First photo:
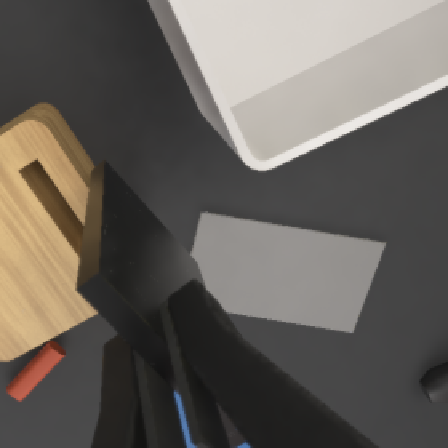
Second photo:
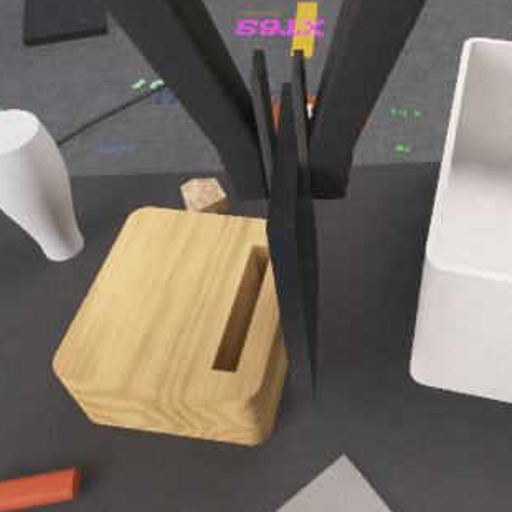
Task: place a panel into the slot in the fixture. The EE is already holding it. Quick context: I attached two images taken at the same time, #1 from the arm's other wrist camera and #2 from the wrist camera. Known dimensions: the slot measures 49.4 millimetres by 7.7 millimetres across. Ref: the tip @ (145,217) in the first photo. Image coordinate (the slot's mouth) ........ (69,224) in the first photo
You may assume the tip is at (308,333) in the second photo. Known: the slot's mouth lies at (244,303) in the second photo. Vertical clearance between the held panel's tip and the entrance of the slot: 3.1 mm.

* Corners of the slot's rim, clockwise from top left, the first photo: (17,170), (37,158), (118,275), (99,286)
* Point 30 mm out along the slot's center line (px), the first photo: (61,264)
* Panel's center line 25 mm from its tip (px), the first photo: (150,249)
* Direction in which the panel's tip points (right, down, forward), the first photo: [0.03, -0.32, 0.95]
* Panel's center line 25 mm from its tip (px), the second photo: (303,287)
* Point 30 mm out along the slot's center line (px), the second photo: (231,246)
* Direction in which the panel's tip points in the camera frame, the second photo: [-0.01, 0.68, 0.73]
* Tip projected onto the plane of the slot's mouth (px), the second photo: (308,338)
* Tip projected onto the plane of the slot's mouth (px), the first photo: (145,214)
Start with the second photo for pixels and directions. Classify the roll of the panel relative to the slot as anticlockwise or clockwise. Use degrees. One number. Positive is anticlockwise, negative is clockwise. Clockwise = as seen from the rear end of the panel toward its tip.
8.9
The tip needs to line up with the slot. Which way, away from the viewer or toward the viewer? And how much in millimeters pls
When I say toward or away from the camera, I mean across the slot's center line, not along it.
18 mm away
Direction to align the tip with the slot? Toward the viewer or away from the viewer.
Away
